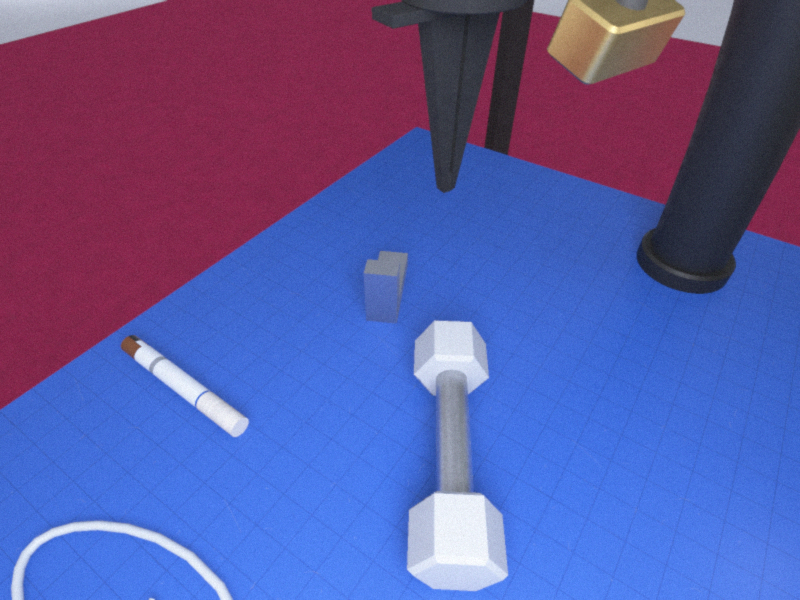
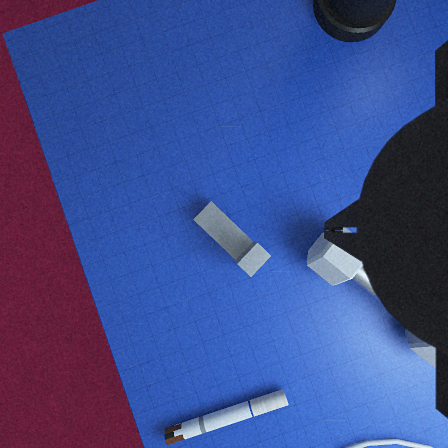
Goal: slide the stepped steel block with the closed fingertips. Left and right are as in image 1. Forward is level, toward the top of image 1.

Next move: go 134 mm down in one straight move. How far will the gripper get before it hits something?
All the way
